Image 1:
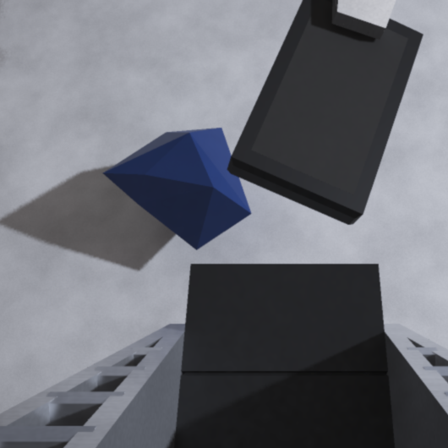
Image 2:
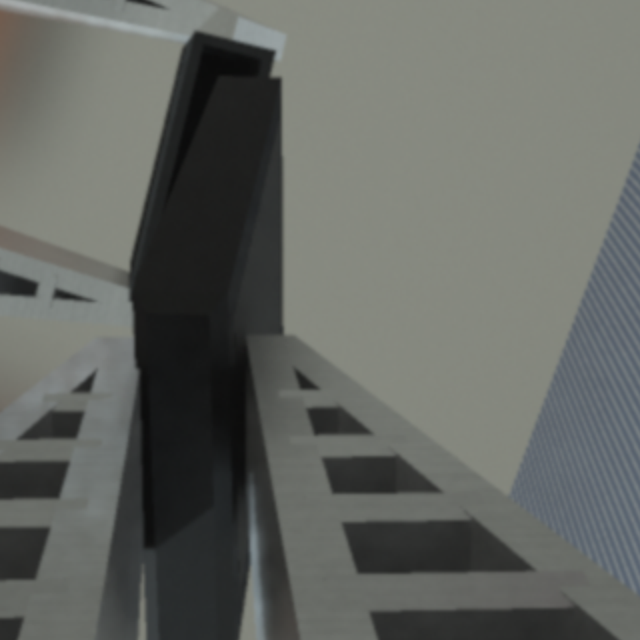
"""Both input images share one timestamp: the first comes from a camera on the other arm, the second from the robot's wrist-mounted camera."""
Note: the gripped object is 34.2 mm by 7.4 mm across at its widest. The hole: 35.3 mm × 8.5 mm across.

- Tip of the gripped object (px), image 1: [292, 196]
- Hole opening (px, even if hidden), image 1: [284, 275]
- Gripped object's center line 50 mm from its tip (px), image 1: [353, 42]
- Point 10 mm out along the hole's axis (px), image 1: [284, 234]
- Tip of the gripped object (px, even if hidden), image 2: [253, 209]
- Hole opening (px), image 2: [203, 175]
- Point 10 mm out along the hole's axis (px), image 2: [207, 178]
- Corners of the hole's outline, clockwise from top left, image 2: [203, 43], [263, 58], [202, 307], [142, 293]
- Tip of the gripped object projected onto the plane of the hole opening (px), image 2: [238, 197]
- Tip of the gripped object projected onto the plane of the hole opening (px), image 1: [293, 285]

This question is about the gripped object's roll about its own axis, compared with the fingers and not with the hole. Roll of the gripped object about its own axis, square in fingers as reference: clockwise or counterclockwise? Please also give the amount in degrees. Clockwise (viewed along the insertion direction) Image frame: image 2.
Counterclockwise, 1 degree

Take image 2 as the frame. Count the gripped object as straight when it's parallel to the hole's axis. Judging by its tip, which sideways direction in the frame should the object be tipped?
Left

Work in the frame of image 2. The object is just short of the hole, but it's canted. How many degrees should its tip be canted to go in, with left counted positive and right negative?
+10°

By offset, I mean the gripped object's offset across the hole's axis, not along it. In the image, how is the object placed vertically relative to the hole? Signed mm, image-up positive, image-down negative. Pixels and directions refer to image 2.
-3 mm

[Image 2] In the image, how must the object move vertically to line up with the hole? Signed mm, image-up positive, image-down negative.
+3 mm

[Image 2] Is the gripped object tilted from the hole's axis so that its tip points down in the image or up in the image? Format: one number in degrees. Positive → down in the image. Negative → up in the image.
-18

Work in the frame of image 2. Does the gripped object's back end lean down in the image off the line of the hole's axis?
Yes

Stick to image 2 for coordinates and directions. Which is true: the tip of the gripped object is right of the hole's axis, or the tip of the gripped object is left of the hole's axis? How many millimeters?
Right, 5 mm

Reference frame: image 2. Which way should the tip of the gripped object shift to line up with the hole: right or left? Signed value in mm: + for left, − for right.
5

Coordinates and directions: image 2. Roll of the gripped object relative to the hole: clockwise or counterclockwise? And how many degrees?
Counterclockwise, 14 degrees

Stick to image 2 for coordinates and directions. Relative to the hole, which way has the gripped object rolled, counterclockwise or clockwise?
Counterclockwise
